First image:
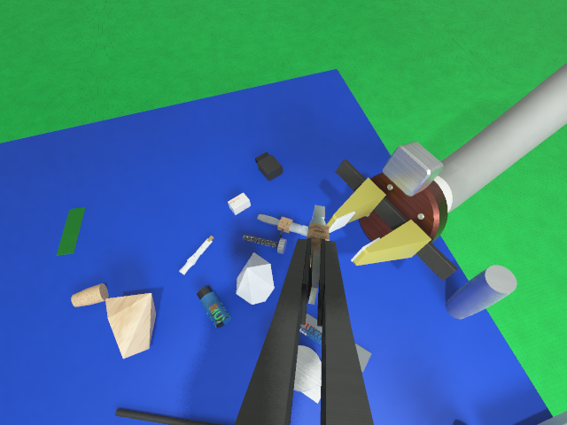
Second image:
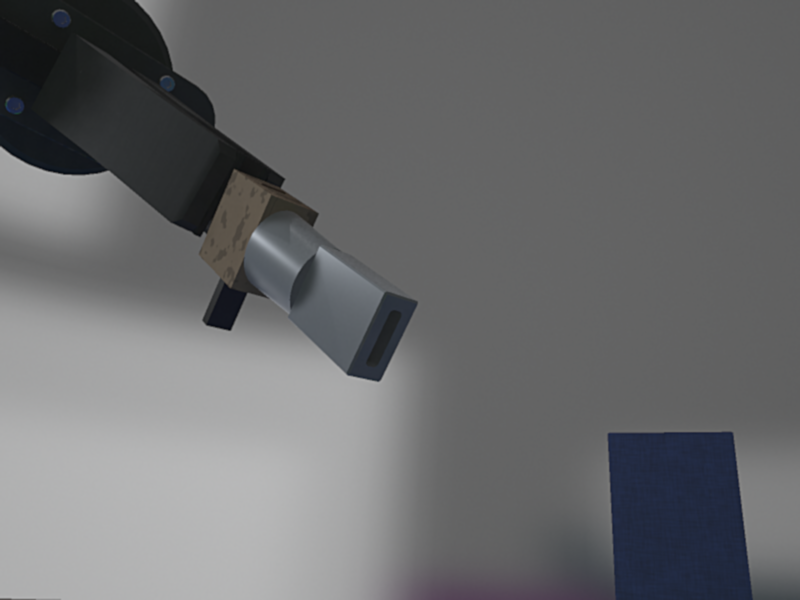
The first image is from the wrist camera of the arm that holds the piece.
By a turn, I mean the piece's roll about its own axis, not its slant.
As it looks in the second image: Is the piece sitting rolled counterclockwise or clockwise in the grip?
Counterclockwise

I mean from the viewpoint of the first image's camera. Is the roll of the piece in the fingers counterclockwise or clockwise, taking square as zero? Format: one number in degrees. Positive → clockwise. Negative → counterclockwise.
7

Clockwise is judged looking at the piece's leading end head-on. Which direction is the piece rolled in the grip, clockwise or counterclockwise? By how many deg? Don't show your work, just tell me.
7° counterclockwise

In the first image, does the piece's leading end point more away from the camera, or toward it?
Away

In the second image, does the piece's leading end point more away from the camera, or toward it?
Toward
